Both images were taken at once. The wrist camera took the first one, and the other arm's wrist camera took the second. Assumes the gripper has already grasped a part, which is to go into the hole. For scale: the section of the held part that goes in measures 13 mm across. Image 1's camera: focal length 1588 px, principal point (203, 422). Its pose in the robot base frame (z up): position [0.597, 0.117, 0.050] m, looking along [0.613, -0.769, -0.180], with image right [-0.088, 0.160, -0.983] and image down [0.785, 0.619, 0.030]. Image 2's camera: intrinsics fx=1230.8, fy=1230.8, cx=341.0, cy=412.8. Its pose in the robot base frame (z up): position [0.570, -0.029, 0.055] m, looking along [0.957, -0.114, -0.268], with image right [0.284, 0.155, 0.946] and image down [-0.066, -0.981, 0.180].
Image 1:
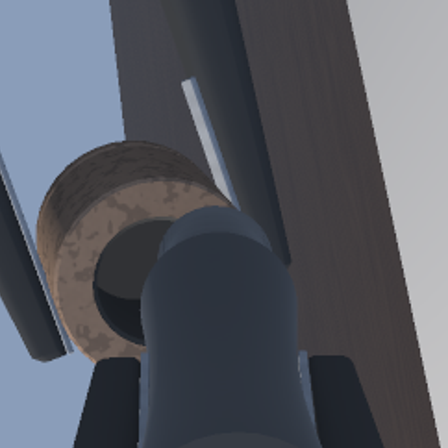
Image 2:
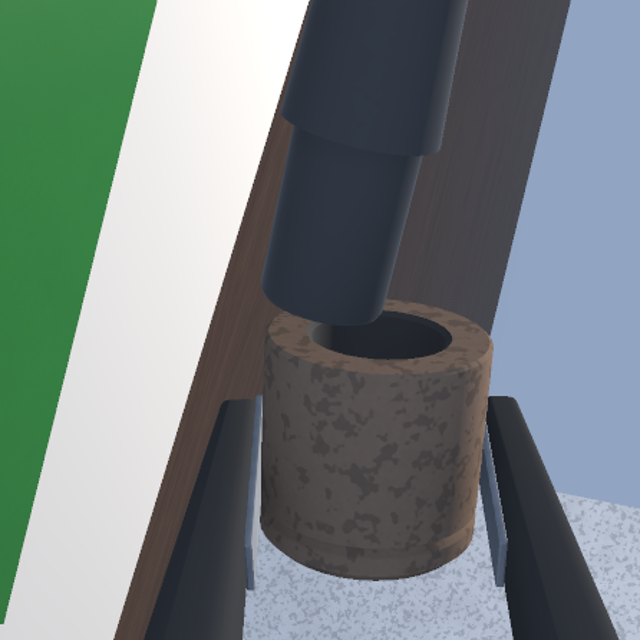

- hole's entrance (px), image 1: (160, 282)
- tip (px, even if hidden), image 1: (215, 261)
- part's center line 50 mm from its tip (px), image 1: (227, 419)
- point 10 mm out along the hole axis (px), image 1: (175, 307)
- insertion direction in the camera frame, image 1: [-0.19, -0.35, 0.92]
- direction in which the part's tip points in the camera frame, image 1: [-0.01, -0.36, 0.93]
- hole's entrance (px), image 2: (379, 333)
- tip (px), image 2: (321, 300)
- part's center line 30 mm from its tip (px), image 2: (388, 7)
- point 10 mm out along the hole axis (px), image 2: (385, 242)
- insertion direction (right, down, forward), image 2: [-0.05, 0.92, 0.40]
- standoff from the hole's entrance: 3.9 mm
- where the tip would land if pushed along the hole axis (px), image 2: (319, 335)
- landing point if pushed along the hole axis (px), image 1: (208, 252)

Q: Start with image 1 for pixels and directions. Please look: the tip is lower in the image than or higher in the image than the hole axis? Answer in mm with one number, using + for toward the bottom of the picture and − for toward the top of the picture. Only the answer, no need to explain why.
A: -3.3

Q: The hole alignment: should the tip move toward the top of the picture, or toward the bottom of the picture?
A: down

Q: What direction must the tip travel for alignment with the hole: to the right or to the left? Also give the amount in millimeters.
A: left, 5.7 mm

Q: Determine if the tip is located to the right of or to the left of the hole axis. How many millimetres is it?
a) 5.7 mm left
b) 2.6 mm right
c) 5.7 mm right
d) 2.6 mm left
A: c

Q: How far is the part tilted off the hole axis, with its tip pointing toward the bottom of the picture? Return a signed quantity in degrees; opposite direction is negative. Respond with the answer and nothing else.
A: 0

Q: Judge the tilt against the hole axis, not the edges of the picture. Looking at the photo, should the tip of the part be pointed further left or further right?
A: It should be pointed further left.

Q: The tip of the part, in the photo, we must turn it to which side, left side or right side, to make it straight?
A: left
